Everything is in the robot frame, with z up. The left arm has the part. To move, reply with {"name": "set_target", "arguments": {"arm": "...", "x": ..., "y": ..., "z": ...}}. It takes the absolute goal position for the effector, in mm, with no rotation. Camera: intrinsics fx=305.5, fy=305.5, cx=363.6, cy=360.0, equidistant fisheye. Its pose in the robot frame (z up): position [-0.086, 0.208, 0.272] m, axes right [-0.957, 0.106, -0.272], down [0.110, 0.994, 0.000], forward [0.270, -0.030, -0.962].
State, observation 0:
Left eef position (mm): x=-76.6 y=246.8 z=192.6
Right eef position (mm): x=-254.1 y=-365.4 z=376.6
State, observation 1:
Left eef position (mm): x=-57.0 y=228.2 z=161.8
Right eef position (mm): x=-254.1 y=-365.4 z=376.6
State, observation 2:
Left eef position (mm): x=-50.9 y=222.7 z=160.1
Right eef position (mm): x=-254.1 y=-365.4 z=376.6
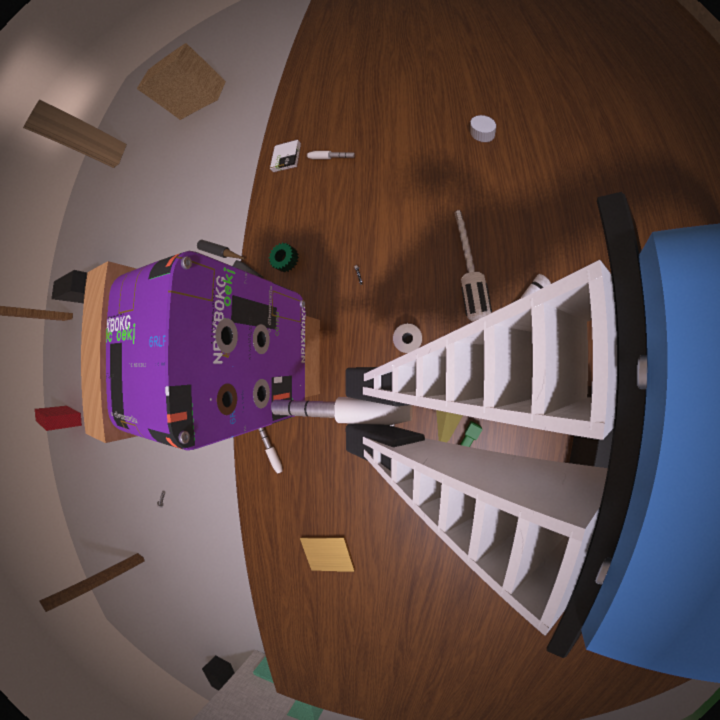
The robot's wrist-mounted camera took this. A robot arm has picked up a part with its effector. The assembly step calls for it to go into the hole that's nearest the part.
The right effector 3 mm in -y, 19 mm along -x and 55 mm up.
{"name": "set_target", "arguments": {"arm": "right", "x": -273.1, "y": -368.4, "z": 431.6}}

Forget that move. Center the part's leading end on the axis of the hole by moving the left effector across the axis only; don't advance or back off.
{"name": "set_target", "arguments": {"arm": "left", "x": -51.5, "y": 217.6, "z": 159.0}}
